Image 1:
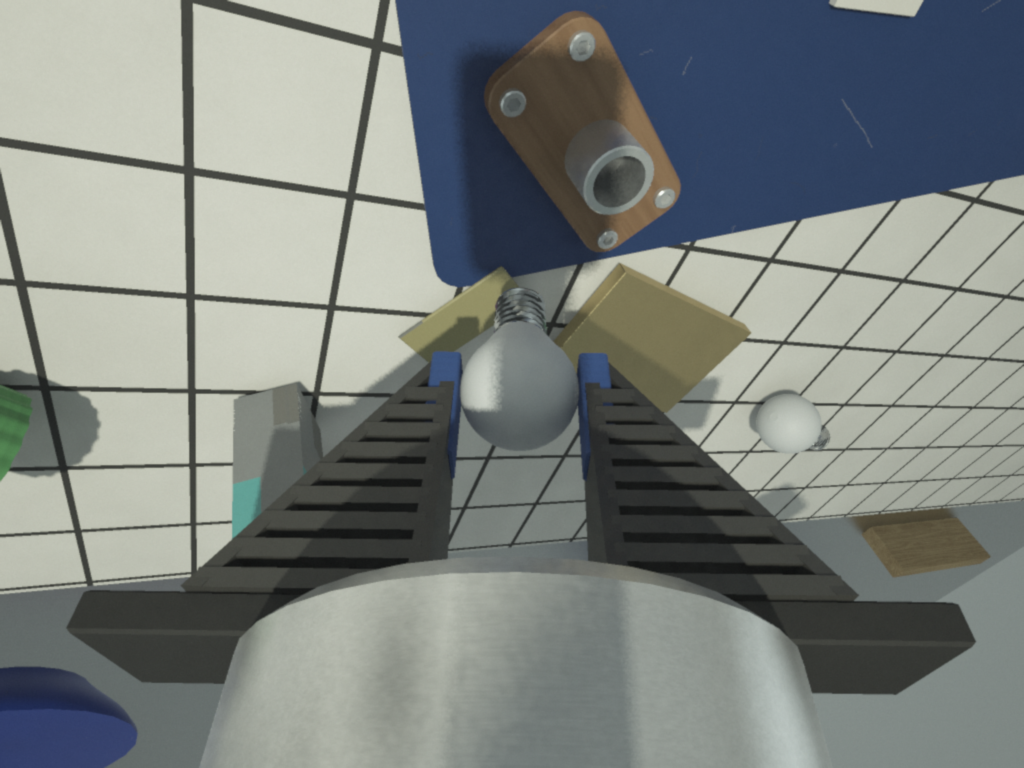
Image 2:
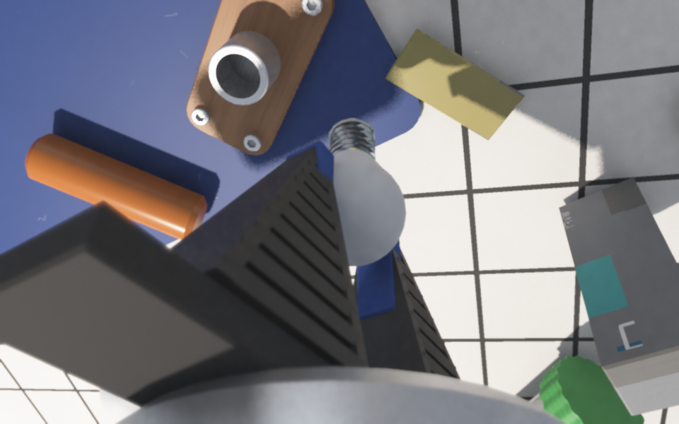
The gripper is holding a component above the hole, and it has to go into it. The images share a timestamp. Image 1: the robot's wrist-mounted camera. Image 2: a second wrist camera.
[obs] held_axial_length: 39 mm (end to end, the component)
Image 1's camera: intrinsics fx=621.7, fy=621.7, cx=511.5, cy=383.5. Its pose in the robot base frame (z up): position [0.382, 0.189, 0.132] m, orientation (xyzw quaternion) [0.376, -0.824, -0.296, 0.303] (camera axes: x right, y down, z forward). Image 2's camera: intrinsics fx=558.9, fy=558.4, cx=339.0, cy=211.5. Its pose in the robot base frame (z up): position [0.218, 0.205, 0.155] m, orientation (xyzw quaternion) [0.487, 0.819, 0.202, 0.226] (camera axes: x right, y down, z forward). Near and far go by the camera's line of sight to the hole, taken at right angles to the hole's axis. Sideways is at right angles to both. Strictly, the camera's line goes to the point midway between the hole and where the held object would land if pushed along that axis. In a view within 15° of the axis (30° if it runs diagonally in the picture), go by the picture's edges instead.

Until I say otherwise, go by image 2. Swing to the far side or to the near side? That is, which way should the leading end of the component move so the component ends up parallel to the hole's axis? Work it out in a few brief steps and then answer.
Leading end at (351, 135)
30 mm back along its center line: (351, 224)
If it were straight, that would be at (329, 196)
The difference has a component of 15.2 px to the far side
At about 3.84 px/mm, that's 15.2 / 3.84 = 4.0 mm
Its rear end leans asin(4.0 / 30) = 8° that way, so its leading end points to the near side
Answer: Far side
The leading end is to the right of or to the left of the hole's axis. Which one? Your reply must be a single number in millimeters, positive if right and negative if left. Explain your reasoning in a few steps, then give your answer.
Leading end at (351, 135), hole at (237, 76)
Gap along the axis ≈ 8.8 mm
Pushed straight in, it lands at (357, 120)
Its miss has a component of 124.9 px right
Scale that way ≈ 3.77 px/mm
Offset = 124.9 / 3.77 = 33.1 mm
Answer: +33.1
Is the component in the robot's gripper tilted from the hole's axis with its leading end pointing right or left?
Left
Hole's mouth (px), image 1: (619, 182)
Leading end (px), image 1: (520, 305)
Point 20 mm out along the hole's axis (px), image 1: (657, 232)
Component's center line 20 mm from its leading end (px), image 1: (519, 368)
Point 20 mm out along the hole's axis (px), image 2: (210, 106)
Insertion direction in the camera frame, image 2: [0.17, -0.55, 0.82]
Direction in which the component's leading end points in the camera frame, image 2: [0.02, -0.75, 0.66]
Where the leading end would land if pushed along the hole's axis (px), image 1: (510, 282)
